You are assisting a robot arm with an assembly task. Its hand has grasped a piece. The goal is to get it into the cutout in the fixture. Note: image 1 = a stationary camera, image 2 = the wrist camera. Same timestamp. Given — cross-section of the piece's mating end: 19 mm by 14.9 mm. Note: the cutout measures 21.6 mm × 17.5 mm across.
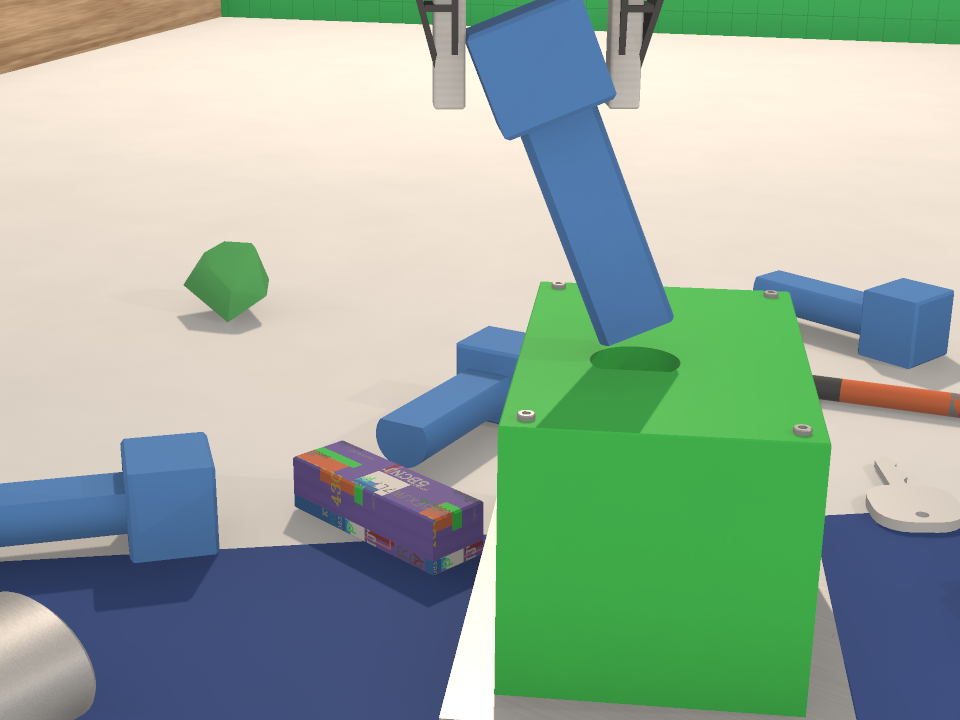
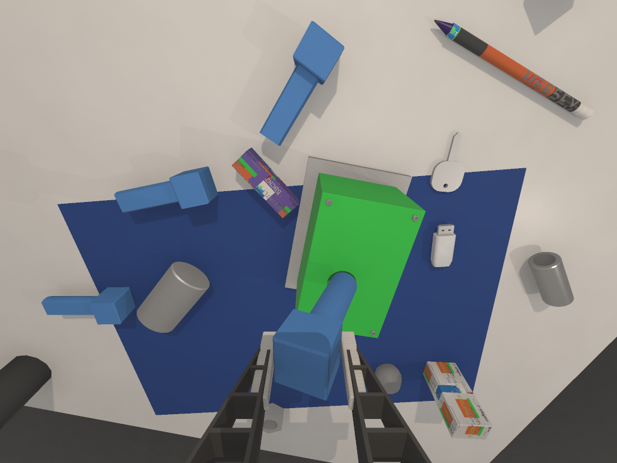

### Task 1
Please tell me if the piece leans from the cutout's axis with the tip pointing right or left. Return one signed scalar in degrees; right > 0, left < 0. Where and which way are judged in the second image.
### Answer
+20
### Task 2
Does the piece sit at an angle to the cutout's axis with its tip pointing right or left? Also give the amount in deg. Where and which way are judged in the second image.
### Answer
right, 20 degrees
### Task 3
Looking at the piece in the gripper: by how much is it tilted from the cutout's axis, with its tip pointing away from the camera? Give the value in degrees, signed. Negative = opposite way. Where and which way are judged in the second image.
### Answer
+8
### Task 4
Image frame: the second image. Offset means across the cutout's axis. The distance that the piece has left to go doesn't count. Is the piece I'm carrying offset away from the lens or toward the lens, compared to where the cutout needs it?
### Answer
It's offset toward the lens.
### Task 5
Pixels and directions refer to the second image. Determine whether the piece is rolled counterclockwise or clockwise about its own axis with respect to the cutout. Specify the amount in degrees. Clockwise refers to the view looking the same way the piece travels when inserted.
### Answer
counterclockwise, 11 degrees
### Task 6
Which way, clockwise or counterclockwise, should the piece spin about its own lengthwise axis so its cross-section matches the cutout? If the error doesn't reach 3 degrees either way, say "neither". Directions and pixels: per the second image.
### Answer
clockwise
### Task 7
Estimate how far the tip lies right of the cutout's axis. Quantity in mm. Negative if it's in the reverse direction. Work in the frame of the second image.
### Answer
+1
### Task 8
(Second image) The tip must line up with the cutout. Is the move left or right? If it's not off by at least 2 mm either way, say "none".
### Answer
none
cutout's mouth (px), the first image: (635, 360)
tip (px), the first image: (636, 328)
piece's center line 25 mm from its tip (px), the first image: (600, 233)
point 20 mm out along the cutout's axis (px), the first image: (638, 280)
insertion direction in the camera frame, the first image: [-0.01, 0.94, 0.33]
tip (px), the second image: (343, 284)
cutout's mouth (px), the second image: (341, 283)
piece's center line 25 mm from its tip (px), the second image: (333, 303)
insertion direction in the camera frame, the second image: [0.00, -0.39, 0.92]
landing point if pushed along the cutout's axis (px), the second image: (342, 279)
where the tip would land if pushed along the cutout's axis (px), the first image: (634, 355)
